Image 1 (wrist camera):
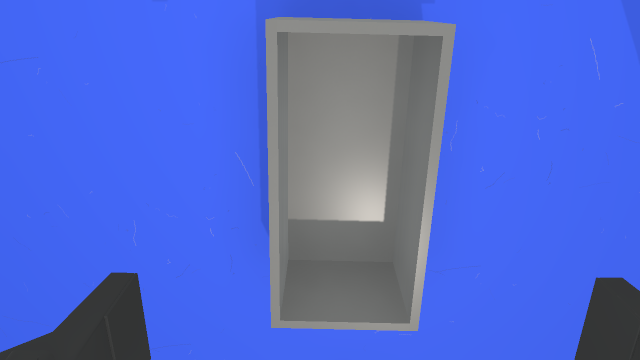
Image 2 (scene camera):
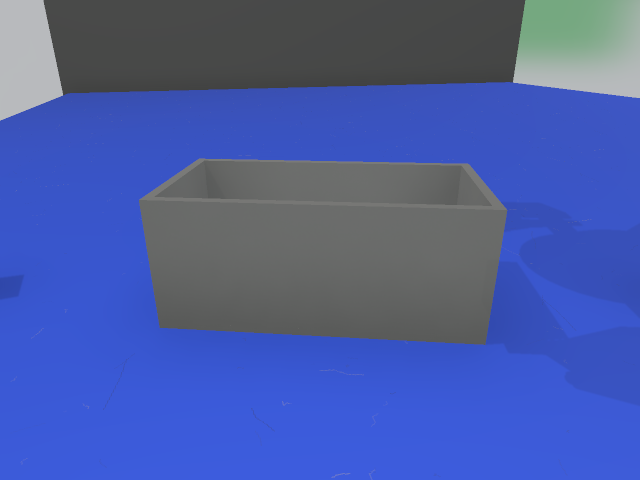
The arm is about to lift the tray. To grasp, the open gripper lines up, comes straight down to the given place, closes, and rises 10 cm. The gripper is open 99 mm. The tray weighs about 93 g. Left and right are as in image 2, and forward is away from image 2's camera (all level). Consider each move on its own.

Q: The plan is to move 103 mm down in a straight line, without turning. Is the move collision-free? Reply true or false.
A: true

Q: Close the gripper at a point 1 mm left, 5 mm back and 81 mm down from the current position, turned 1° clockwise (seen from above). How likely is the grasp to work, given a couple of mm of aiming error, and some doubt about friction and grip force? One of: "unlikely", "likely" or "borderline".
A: borderline

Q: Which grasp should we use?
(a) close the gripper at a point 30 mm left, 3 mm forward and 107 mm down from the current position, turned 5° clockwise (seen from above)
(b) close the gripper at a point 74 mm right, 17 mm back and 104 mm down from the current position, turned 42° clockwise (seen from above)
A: (a)

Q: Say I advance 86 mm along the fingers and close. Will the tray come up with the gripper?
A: Yes

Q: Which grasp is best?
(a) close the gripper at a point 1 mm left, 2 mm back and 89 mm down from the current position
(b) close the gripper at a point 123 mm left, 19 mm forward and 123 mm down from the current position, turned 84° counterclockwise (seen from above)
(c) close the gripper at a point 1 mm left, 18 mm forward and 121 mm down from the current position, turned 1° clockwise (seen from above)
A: (a)

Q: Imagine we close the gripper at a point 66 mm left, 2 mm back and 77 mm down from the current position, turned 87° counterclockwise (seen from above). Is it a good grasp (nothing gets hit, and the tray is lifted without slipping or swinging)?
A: No

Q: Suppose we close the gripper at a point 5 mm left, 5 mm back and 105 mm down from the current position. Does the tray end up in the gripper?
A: Yes

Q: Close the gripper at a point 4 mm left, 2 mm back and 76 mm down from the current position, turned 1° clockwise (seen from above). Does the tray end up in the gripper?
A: No
